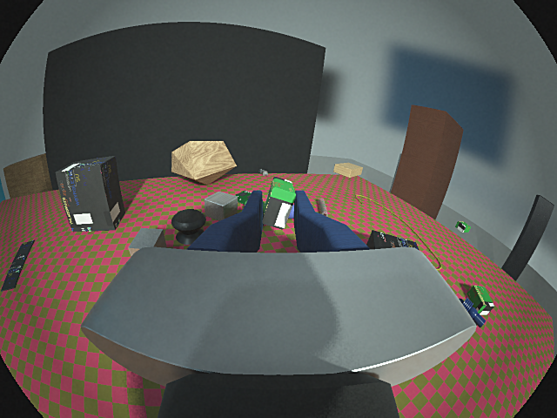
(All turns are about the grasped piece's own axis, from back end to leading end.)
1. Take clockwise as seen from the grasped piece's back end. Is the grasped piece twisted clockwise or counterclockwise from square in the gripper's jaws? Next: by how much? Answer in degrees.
18° clockwise
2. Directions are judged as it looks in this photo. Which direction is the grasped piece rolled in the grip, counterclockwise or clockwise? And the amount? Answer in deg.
18° clockwise
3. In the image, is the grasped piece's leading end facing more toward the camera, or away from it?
Away
